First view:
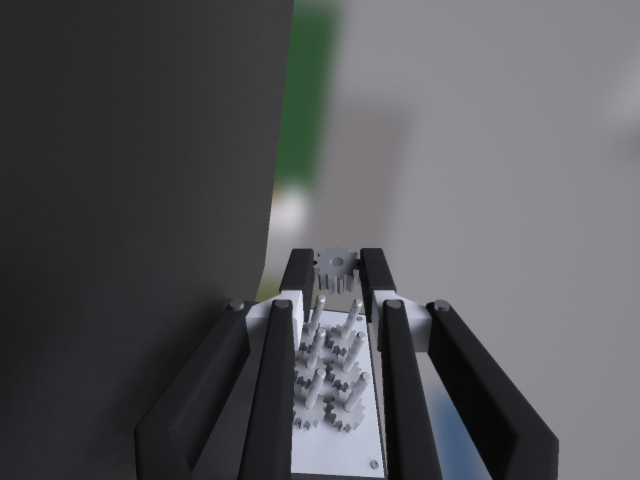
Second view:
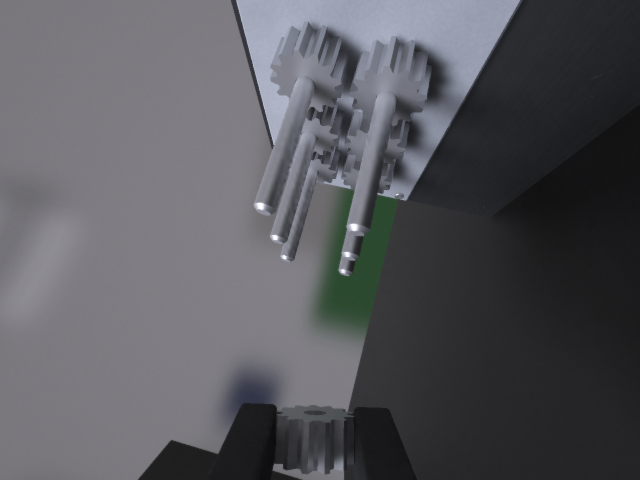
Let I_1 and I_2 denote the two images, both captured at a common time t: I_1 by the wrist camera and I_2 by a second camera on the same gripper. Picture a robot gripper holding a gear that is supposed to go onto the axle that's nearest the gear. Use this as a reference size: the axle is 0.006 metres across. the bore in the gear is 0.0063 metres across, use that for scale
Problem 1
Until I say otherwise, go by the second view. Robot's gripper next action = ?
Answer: Tilt the gear's rear end 12° to the left, pivoting on its leading end. Shift the gear 0.8 mm nearer to the camera. Then slide it straight on.
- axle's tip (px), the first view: (321, 330)
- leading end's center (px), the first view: (337, 277)
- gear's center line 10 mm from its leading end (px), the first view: (336, 262)
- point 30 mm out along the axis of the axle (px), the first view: (330, 299)
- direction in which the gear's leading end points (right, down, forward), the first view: [0.04, 0.75, 0.66]
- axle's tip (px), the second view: (349, 258)
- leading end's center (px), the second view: (315, 412)
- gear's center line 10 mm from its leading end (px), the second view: (313, 454)
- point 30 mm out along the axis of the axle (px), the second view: (328, 353)
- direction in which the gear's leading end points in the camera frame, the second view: [0.03, -0.95, 0.32]
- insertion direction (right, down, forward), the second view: [0.24, -0.92, 0.30]
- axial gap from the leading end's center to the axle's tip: 46.1 mm
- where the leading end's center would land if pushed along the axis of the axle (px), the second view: (349, 259)
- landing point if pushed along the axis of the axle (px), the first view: (321, 329)
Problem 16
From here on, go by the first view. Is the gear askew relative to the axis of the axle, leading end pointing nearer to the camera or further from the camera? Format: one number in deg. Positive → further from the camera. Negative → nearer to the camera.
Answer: 3
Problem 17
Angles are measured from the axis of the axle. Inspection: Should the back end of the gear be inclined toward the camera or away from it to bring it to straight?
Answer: The back end should be inclined 3° away from the camera.
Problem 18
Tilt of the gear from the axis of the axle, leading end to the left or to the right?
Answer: right
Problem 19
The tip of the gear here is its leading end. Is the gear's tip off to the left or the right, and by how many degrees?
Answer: The right, 12°
